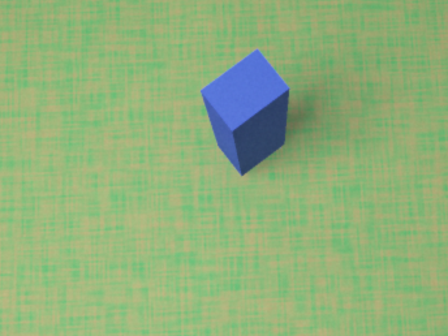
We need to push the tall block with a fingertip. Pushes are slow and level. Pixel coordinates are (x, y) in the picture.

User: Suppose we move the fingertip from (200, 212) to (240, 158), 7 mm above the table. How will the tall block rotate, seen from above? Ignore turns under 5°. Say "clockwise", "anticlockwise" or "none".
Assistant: none
